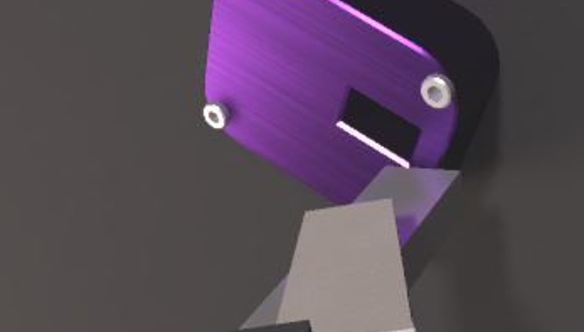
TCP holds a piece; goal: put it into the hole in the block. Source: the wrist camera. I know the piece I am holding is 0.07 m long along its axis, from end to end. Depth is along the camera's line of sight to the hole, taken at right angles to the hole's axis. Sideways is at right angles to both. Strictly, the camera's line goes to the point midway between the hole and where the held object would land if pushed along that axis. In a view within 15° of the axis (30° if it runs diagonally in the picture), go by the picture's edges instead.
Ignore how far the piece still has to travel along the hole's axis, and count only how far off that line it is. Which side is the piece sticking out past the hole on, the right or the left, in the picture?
right
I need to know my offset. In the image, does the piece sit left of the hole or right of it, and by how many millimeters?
Right of it, 15.8 mm
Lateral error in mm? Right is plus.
15.8 mm
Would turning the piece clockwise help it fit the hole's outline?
Yes.
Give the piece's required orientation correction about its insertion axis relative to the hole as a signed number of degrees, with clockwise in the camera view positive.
29°
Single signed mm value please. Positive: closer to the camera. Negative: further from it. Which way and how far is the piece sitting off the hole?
-1.7
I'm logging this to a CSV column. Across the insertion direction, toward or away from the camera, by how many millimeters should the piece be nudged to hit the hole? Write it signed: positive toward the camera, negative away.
1.7
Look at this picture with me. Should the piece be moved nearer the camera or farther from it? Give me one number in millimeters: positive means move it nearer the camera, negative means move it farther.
+1.7 mm
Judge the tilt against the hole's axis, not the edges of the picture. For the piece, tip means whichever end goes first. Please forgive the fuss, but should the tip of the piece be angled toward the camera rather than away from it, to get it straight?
Yes
